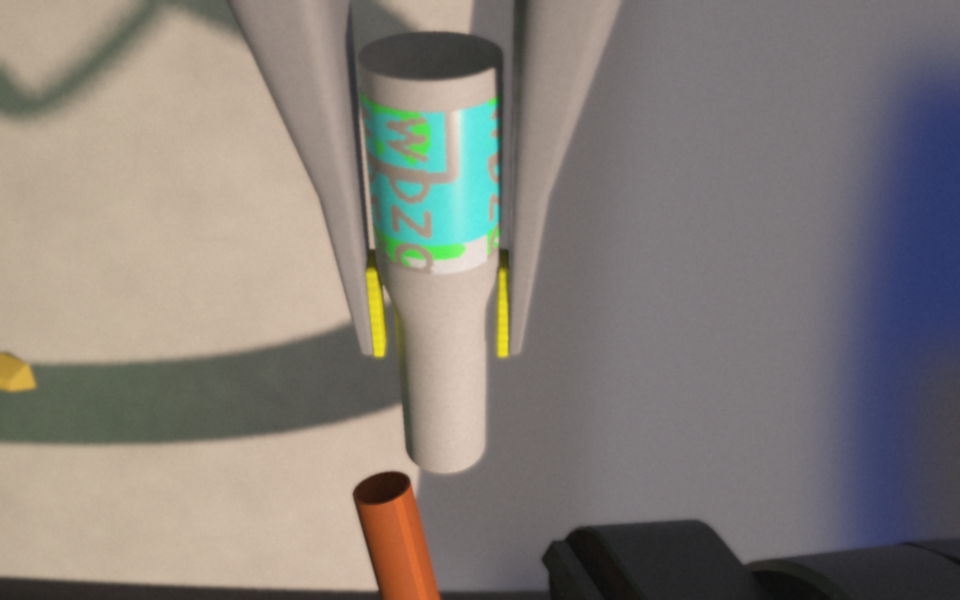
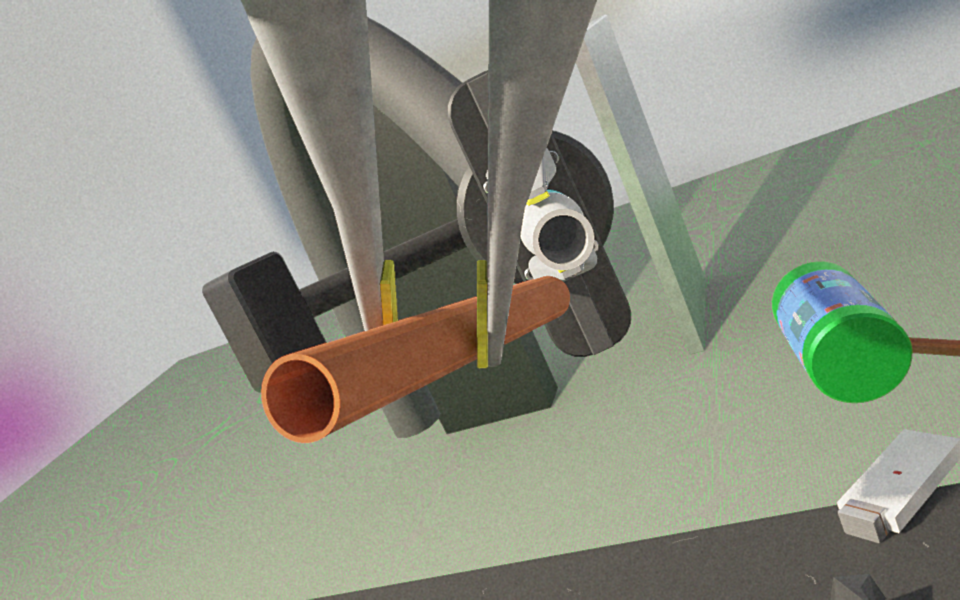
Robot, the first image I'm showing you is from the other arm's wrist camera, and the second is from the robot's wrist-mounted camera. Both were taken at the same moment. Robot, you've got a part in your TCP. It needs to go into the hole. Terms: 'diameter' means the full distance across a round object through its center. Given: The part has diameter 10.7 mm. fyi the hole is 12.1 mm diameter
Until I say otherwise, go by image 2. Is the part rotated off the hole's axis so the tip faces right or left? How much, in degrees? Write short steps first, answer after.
Tip at [548, 297]
50 mm back along its center line: [475, 327]
If it were straight, that would be at [564, 342]
The difference has a component of 88.6 px left
At about 5.47 px/mm, that's 88.6 / 5.47 = 16.2 mm
Its back end leans asin(16.2 / 50) = 19° that way, so its tip points right
Answer: 19 degrees right
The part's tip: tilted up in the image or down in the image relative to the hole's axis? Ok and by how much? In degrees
3 degrees down
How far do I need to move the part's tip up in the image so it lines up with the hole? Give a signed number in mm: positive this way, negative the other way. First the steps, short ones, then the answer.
Tip at [548, 297], hole at [563, 239]
Gap along the axis ≈ 1.9 mm
Pushed straight in, it lands at [548, 296]
Its miss has a component of 56.6 px down in the image
Scale that way ≈ 4.08 px/mm
Offset = 56.6 / 4.08 = 13.9 mm
Answer: 13.9
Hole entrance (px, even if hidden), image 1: [445, 442]
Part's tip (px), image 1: [381, 487]
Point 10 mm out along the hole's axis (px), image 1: [446, 479]
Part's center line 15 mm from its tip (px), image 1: [399, 556]
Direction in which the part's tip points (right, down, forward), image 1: [-0.18, -0.92, -0.34]
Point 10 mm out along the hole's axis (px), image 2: [566, 243]
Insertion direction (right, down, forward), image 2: [0.03, -0.17, 0.99]
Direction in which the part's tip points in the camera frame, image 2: [0.35, -0.11, 0.93]
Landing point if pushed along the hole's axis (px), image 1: [380, 480]
